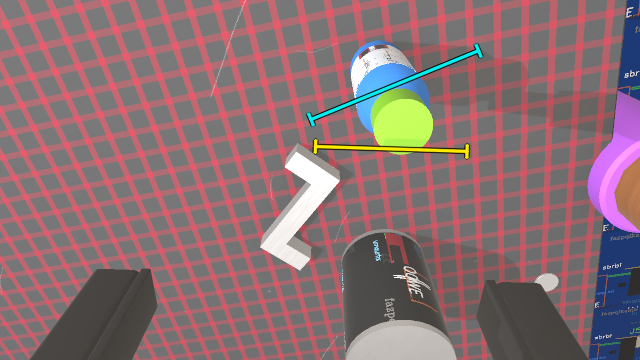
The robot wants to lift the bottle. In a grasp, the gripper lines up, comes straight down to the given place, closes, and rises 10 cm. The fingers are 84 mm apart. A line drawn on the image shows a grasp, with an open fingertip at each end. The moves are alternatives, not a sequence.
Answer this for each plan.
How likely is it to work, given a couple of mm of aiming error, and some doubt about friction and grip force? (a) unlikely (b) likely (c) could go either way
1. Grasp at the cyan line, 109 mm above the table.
a
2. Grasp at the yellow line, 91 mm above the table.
a
